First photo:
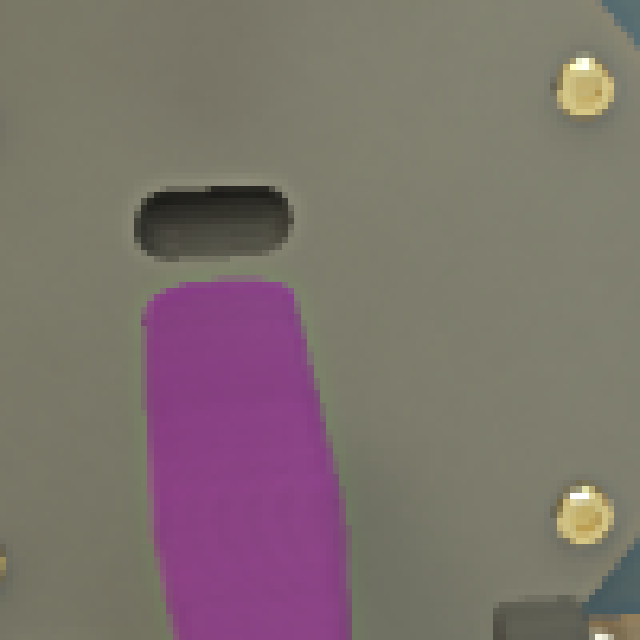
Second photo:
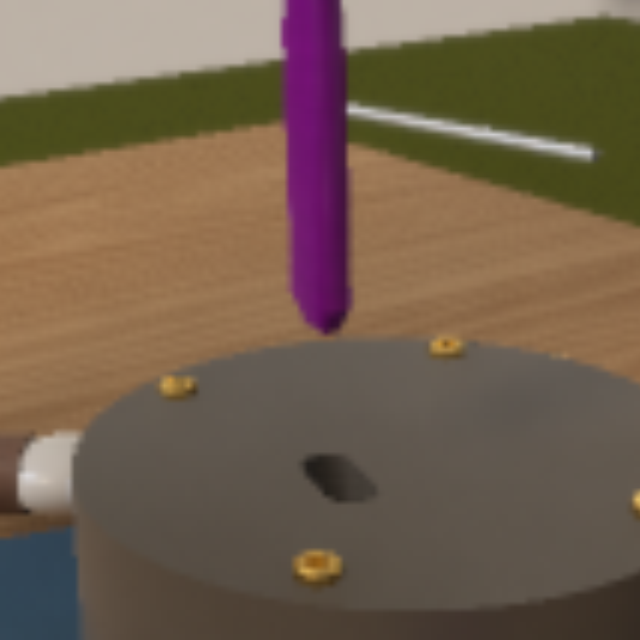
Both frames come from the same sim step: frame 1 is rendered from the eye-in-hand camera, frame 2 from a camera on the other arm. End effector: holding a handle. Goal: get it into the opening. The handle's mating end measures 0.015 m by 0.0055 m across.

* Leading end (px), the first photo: [218, 295]
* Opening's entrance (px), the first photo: [213, 222]
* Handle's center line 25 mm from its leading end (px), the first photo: [234, 417]
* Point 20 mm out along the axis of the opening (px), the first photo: [217, 297]
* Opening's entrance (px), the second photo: [338, 477]
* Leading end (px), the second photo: [321, 324]
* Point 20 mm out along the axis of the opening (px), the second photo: [337, 353]
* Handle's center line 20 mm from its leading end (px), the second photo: [317, 191]
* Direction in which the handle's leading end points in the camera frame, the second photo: [0.05, 0.97, 0.25]
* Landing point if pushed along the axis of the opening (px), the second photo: [324, 480]
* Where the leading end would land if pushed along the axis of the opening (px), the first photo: [213, 202]

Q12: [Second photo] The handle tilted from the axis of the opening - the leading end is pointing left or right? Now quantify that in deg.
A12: 1° right

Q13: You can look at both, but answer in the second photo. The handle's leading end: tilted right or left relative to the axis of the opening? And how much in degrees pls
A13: 1° right

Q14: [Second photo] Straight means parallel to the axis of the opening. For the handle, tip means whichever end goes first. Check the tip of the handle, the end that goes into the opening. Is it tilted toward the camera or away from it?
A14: Toward the camera

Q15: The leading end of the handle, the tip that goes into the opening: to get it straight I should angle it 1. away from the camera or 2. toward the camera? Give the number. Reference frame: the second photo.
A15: 1
